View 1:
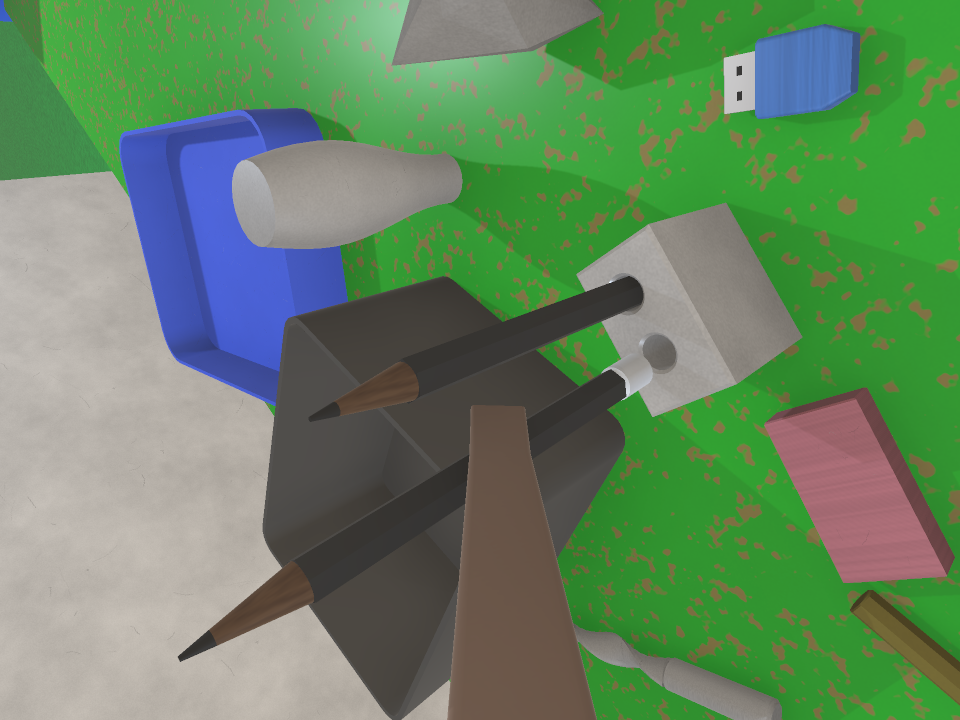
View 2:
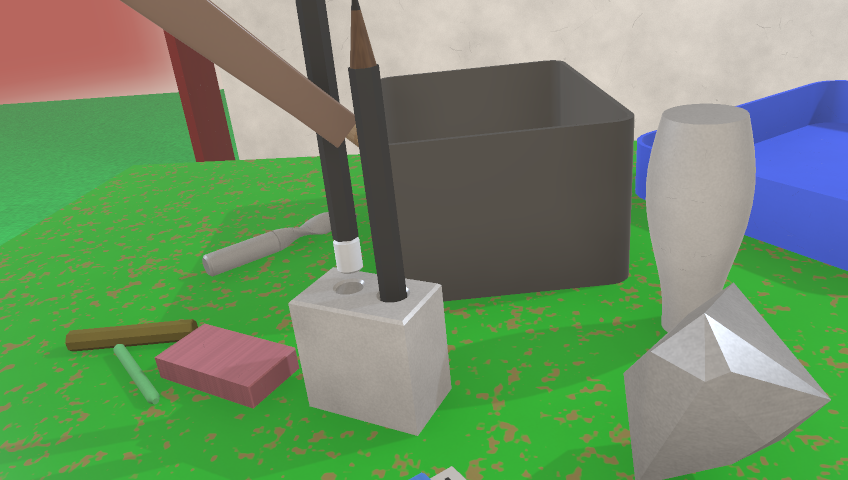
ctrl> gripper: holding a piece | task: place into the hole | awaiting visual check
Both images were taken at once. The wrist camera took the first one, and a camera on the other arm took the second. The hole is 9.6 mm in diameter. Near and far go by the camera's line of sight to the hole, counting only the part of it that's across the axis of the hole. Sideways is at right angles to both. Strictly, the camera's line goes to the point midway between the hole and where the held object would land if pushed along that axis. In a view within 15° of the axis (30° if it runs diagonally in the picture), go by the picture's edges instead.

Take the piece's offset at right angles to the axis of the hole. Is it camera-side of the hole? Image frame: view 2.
No.

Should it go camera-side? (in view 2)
Yes.

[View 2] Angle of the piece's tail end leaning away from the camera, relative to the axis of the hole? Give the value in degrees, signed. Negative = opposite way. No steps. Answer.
5

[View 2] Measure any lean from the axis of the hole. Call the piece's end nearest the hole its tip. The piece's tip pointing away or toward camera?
toward

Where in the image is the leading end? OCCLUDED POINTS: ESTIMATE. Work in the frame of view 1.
x=639, y=368

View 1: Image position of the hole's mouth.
x=657, y=353

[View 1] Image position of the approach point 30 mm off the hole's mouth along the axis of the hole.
x=589, y=390

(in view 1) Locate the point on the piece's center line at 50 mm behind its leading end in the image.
x=505, y=452

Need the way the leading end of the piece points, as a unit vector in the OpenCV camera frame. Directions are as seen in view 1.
[0.72, -0.35, 0.61]

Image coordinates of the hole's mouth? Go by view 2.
x=349, y=286

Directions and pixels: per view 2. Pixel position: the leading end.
x=350, y=270

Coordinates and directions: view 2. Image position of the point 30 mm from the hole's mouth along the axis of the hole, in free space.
x=336, y=204

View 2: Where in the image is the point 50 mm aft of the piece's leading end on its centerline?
x=329, y=125

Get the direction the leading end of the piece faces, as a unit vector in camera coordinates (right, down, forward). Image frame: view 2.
[0.10, 0.94, 0.34]

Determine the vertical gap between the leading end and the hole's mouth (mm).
4.1 mm

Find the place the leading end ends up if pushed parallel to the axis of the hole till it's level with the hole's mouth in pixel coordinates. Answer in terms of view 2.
x=352, y=280

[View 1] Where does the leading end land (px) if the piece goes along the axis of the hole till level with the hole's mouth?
x=648, y=363

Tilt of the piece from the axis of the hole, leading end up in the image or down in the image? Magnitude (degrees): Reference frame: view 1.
up, 2°

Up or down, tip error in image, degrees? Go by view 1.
Up 2°
